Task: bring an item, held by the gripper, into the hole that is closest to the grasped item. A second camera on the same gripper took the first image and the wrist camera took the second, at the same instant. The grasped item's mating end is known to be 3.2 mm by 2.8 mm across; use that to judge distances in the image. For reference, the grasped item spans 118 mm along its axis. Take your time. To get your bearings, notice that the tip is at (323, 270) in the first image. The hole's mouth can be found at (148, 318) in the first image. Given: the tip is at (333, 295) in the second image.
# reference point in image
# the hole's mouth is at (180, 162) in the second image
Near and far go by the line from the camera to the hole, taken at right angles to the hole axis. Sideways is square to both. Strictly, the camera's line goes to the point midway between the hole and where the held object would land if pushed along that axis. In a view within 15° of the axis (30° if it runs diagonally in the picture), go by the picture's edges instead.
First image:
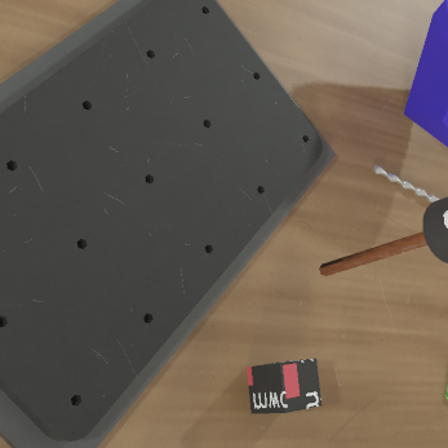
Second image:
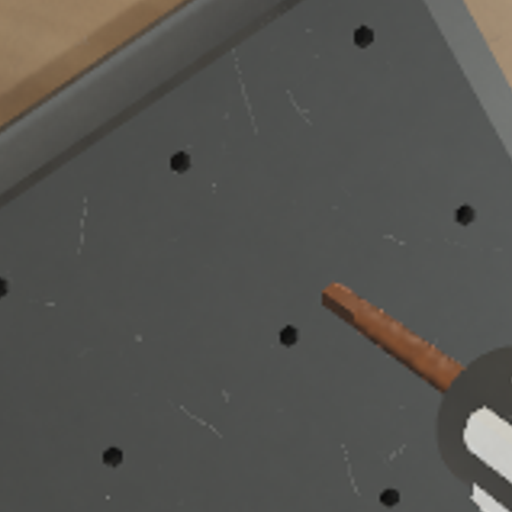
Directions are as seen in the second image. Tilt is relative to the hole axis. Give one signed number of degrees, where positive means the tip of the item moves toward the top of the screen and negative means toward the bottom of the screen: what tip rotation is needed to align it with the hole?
-2
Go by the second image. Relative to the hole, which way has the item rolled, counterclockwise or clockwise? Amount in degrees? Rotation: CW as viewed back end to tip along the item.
Unclear from this view: somewhere between 27 degrees clockwise and 7 degrees counterclockwise. I'd look again from closer, or from another side.
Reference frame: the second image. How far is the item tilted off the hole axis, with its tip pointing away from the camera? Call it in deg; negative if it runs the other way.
-3
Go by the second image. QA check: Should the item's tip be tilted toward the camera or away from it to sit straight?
The tip should be tilted 3° away from the camera.
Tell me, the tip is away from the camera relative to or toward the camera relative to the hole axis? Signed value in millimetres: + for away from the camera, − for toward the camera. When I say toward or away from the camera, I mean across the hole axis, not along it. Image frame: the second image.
-2.5
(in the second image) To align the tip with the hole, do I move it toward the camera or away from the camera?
Away
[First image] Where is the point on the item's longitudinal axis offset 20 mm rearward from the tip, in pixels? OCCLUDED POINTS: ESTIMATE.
(374, 254)
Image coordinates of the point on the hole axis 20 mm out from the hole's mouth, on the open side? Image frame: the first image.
(178, 311)
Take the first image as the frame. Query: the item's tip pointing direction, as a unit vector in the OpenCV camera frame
[-0.59, 0.33, 0.73]
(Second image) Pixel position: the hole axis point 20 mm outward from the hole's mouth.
(215, 181)
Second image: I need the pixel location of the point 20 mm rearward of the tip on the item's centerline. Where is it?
(404, 345)
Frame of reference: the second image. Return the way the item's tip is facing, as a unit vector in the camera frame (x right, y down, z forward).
[-0.23, -0.33, 0.92]
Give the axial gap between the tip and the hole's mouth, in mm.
86.3
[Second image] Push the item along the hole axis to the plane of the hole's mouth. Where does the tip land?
(151, 181)
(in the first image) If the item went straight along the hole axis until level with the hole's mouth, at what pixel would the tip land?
(158, 306)
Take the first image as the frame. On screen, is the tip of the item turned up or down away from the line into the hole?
down
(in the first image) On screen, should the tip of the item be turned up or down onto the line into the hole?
up
